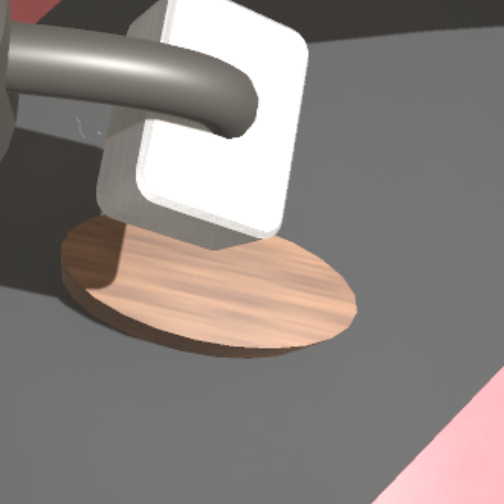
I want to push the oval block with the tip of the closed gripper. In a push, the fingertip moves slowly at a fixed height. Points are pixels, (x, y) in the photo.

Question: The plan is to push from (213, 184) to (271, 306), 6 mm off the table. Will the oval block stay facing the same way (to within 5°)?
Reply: No.
